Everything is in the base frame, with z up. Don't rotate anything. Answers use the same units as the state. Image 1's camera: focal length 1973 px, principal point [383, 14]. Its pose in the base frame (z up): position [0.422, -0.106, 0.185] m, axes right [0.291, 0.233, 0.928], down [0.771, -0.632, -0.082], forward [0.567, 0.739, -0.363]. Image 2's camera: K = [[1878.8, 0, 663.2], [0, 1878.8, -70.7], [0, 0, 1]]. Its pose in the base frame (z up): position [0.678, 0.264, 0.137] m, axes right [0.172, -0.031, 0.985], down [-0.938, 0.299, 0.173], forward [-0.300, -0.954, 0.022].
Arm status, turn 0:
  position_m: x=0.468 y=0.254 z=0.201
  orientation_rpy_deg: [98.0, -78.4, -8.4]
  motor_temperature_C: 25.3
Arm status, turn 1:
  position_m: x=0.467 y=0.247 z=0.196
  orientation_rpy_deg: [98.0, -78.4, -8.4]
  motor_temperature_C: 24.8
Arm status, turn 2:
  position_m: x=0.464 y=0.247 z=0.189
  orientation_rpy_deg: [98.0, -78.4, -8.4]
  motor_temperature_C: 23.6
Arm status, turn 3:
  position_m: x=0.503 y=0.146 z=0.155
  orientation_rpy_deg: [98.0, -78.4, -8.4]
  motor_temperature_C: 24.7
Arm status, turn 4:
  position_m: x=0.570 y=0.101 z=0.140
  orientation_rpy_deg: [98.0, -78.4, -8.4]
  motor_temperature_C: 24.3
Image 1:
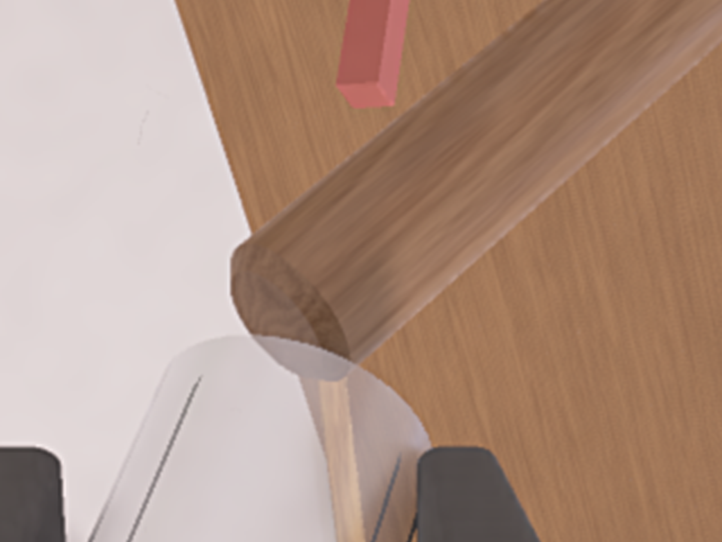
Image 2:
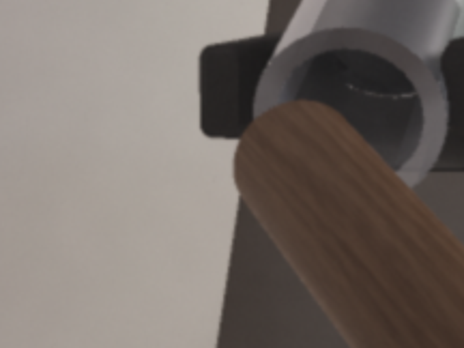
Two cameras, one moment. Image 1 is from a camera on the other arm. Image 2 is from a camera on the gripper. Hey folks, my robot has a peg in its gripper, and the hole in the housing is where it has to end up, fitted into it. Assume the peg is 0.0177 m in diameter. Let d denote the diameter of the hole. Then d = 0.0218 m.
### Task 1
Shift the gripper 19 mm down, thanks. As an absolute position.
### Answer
x=0.570 y=0.101 z=0.121
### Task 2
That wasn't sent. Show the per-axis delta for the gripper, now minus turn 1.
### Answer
x=0.103 y=-0.146 z=-0.056
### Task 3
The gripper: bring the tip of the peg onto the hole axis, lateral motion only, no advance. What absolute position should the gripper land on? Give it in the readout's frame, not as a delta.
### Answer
x=0.571 y=0.101 z=0.146
